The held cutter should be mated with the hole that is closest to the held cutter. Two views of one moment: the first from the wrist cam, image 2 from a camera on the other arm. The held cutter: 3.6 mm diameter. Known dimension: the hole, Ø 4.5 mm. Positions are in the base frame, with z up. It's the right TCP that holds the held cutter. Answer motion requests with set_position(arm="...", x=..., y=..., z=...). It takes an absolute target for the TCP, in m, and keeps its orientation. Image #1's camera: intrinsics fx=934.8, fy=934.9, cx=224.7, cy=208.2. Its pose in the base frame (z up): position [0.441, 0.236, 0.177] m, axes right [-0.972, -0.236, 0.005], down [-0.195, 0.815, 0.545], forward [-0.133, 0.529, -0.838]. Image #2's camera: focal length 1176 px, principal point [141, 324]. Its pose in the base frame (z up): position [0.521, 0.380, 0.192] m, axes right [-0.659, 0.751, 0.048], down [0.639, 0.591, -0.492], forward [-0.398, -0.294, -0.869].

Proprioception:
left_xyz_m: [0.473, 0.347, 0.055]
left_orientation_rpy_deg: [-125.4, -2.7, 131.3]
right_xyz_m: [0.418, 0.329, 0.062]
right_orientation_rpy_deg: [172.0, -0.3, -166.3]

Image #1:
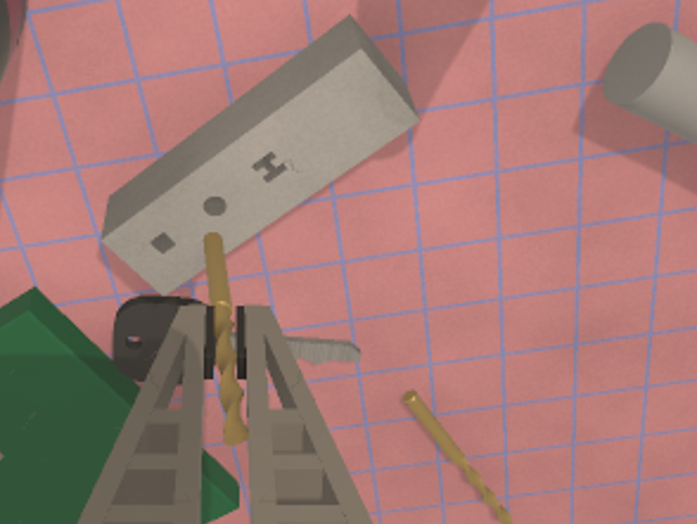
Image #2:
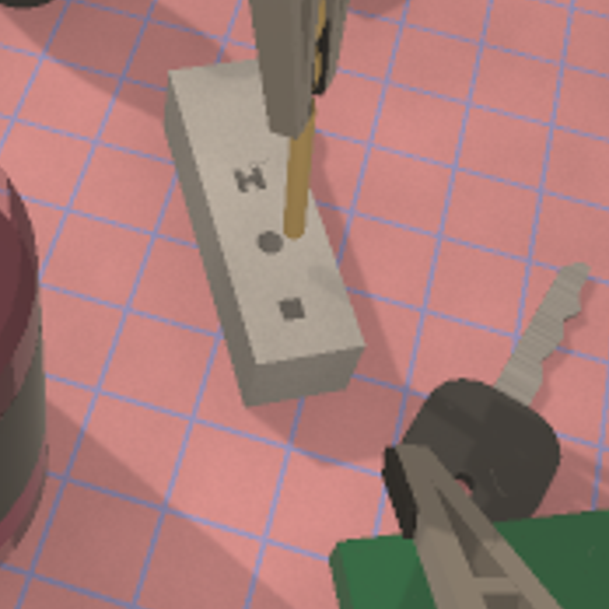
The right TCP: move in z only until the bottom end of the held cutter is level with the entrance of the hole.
set_position(arm="right", x=0.418, y=0.329, z=0.056)
